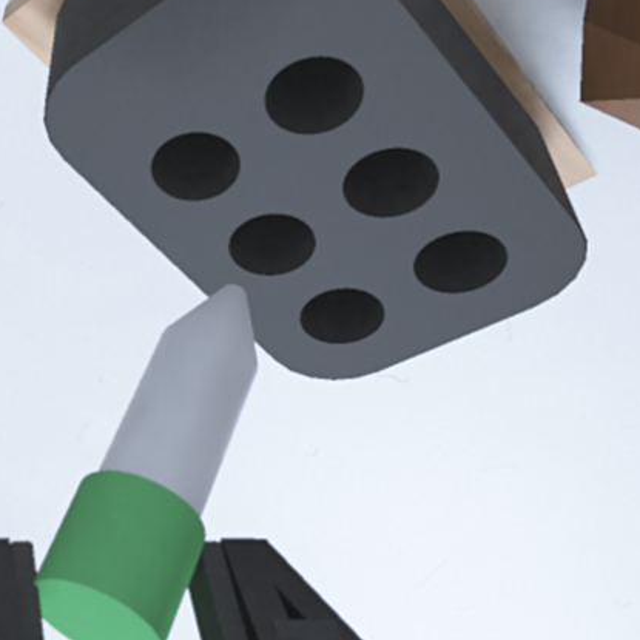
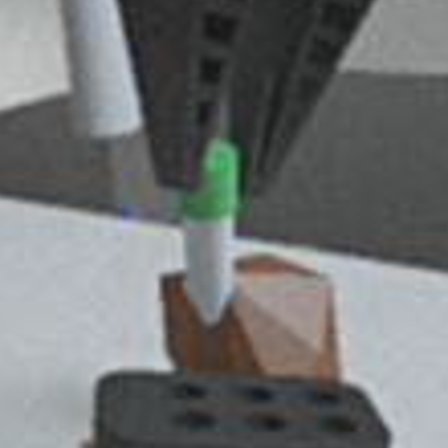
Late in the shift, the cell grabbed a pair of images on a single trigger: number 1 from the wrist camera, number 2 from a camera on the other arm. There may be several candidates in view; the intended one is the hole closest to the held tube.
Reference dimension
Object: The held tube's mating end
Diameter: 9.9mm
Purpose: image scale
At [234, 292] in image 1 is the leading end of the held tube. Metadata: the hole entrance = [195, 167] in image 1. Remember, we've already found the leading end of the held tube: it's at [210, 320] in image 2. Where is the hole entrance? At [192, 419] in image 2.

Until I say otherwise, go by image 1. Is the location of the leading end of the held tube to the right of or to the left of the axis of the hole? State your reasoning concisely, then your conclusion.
Tip at [234, 292], hole at [195, 167]
Gap along the axis ≈ 21.7 mm
Pushed straight in, it lands at [225, 166]
Its miss has a component of 30.4 px to the right
Scale that way ≈ 8.75 px/mm
Offset = 30.4 / 8.75 = 3.5 mm
=> Right

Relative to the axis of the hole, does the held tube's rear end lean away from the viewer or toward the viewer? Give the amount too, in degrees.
Away, 2 degrees

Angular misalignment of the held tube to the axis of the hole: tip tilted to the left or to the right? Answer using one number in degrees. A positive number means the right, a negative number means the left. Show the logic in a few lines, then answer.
Tip at [234, 292]
30 mm back along its center line: [134, 527]
If it were straight, that would be at [251, 538]
The difference has a component of 117.5 px to the left
At about 11.97 px/mm, that's 117.5 / 11.97 = 9.8 mm
Its rear end leans asin(9.8 / 30) = 19° that way, so its tip points to the right
=> 19
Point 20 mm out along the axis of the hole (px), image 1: [199, 281]
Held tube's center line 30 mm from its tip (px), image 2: [206, 199]
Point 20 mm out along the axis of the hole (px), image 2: [201, 332]
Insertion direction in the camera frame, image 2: [-0.07, 0.93, 0.36]
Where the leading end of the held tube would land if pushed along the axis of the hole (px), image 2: [200, 414]
